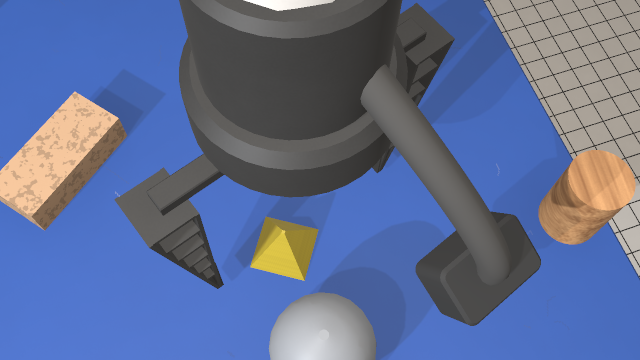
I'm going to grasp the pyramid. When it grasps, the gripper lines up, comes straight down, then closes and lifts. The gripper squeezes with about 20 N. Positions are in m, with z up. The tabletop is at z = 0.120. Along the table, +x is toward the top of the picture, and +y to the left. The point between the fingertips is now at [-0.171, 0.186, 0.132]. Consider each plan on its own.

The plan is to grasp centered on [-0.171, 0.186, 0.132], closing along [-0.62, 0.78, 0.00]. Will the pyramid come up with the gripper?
No

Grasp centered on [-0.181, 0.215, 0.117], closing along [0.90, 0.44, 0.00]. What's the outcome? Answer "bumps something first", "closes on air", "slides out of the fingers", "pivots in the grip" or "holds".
bumps something first

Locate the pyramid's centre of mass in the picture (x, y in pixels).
[284, 243]

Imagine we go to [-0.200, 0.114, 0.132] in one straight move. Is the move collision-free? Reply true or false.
false
